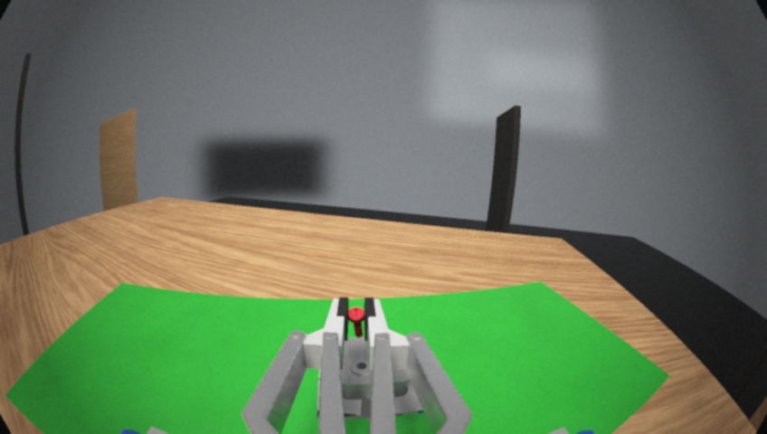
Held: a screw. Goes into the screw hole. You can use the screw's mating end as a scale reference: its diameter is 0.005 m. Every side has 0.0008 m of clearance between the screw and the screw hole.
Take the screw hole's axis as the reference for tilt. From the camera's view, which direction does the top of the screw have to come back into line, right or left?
Right
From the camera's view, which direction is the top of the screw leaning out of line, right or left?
Left
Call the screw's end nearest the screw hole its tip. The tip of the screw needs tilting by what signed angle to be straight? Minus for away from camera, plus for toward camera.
+17°
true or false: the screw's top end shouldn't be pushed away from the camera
false
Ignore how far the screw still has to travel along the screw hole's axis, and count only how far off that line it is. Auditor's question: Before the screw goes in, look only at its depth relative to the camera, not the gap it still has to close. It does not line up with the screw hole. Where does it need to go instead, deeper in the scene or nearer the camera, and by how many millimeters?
Nearer the camera, 6.2 mm
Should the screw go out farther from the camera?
No
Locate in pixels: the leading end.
(359,334)
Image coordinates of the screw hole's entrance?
(361,366)
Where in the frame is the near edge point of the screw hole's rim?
(361,369)
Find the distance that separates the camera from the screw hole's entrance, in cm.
18.1 cm
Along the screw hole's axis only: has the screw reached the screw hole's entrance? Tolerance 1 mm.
No
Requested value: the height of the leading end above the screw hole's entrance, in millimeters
22.0
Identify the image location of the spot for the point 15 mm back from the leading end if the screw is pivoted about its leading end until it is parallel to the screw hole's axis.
(359,315)
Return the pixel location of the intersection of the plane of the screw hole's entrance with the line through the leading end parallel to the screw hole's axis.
(358,359)
